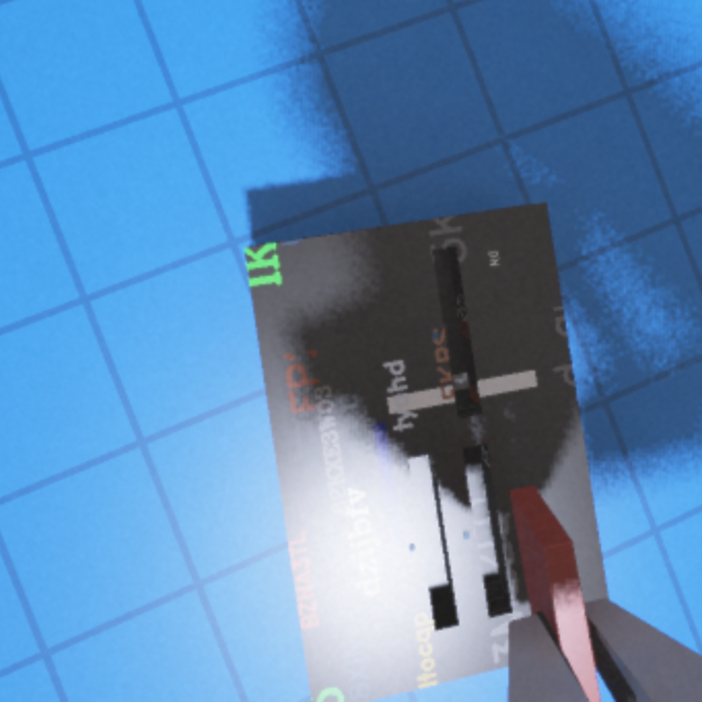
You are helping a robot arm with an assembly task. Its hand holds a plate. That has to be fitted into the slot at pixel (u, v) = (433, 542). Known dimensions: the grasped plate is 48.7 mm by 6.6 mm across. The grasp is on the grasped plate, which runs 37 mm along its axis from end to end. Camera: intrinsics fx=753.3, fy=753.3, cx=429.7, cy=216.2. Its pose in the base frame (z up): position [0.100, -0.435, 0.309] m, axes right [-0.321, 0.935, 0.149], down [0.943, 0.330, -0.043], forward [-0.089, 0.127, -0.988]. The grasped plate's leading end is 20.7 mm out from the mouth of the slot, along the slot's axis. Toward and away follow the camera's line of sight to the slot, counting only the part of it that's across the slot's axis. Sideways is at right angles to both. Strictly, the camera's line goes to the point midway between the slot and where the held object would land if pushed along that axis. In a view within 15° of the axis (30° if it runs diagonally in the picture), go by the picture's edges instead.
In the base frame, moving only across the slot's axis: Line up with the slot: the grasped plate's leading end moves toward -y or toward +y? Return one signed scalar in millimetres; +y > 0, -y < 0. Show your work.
Move to the right ≈ -20.1 mm, along [-0.73, 0.68, 0.00]
Move away from the viewer ≈ -14.3 mm, along [0.68, 0.73, 0.00]
y: -20.1 × 0.68 + -14.3 × 0.73 = -24.1 mm
Answer: -24.1
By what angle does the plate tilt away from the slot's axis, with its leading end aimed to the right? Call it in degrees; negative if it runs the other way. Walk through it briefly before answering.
Leading end at (537, 578)
30 mm back along its center line: (568, 639)
If it were straight, that would be at (576, 636)
The difference has a component of 7.8 px to the left
At about 4.49 px/mm, that's 7.8 / 4.49 = 1.7 mm
Its tail end leans asin(1.7 / 30) = 3° that way, so its leading end points to the right
Answer: 3
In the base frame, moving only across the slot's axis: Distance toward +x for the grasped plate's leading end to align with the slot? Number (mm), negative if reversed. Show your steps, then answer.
Move to the right ≈ -20.1 mm, along [-0.73, 0.68, 0.00]
Move away from the viewer ≈ -14.3 mm, along [0.68, 0.73, 0.00]
x: -20.1 × -0.73 + -14.3 × 0.68 = 4.9 mm
Answer: 4.9
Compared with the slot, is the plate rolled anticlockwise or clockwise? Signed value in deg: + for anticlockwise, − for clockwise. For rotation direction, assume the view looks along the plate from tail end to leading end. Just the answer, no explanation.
1
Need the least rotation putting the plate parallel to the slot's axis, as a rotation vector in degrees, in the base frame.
[-3, -2, 0]
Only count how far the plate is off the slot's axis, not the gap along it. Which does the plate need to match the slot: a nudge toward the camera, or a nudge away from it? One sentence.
It needs a nudge toward the camera.
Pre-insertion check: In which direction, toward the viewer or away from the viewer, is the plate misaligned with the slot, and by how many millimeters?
Away from the viewer, 14.3 mm
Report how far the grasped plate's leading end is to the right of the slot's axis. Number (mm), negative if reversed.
20.1
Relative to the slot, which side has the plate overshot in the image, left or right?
Right
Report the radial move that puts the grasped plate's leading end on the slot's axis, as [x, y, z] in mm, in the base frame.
[5.0, -24.1, 0.0]
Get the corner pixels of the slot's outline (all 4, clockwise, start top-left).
(408, 459), (433, 454), (459, 625), (434, 631)
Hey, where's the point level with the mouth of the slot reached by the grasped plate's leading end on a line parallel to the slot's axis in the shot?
(517, 548)
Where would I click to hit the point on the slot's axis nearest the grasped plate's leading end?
(446, 572)
